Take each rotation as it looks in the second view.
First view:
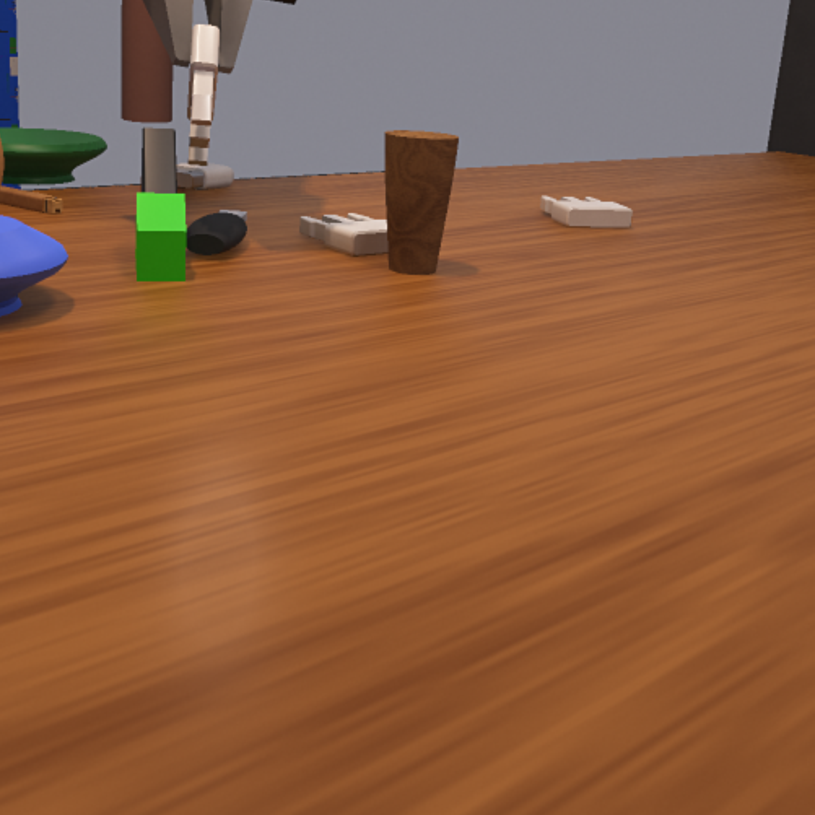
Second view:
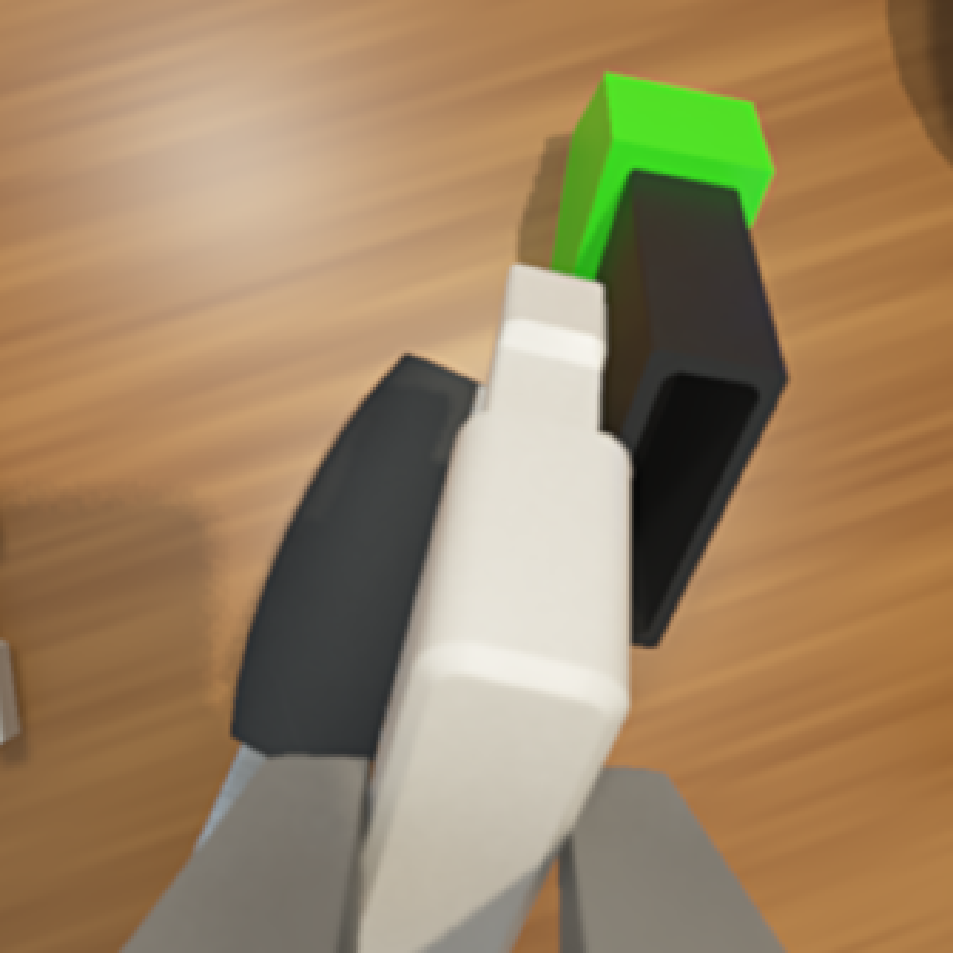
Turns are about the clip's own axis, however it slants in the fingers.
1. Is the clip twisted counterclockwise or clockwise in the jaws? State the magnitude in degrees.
clockwise, 10°
